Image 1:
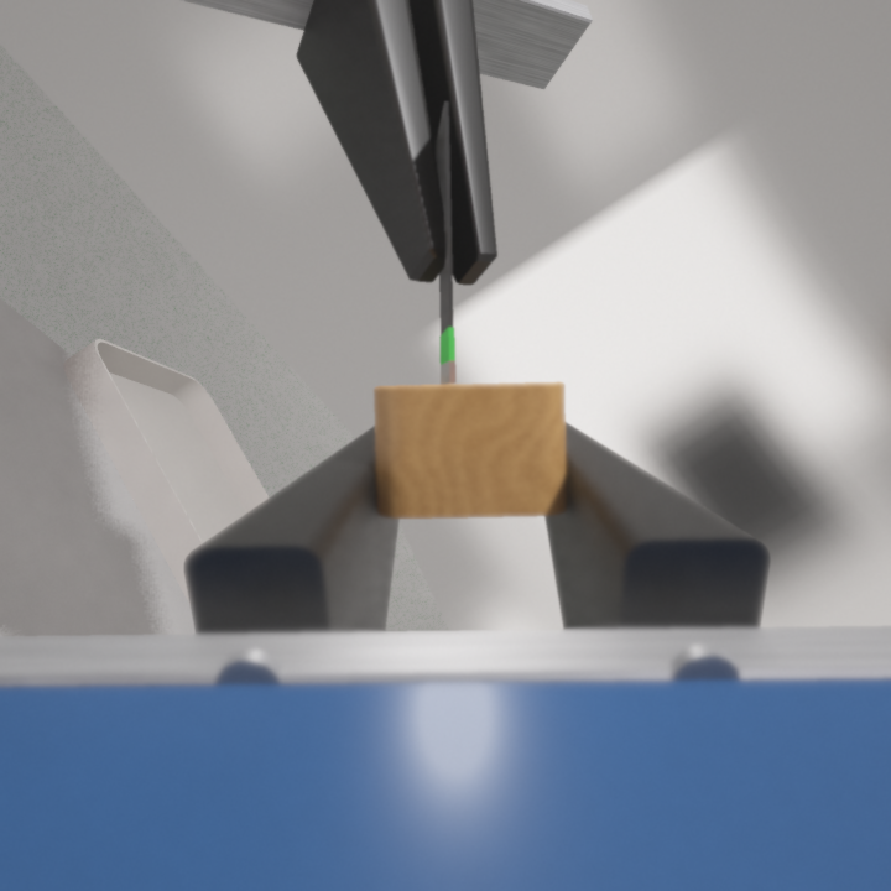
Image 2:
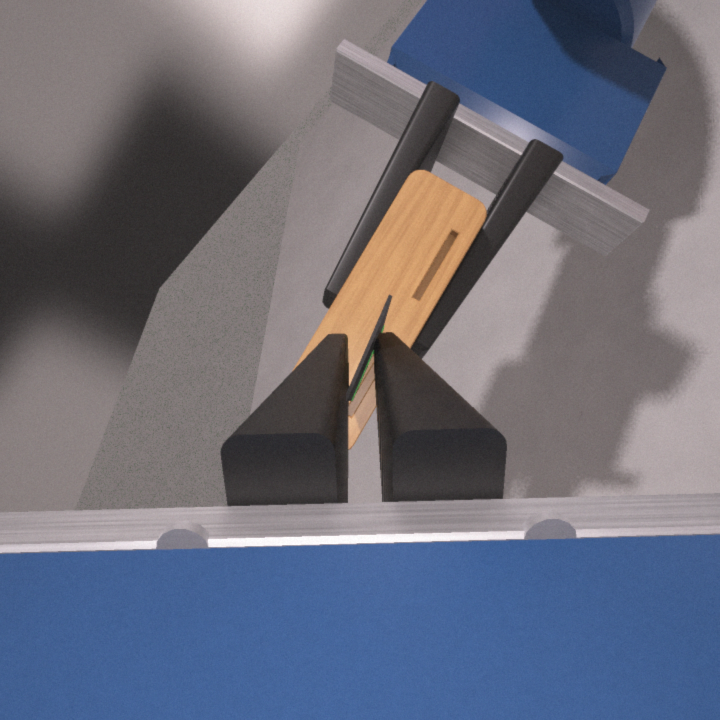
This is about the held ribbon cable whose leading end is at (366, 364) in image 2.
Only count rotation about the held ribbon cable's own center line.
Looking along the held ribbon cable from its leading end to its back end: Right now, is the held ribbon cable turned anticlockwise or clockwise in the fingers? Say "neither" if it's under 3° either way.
Anticlockwise

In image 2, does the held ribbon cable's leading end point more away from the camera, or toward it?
Away

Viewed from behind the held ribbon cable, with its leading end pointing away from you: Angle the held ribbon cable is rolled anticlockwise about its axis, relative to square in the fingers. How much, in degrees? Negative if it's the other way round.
-25.0
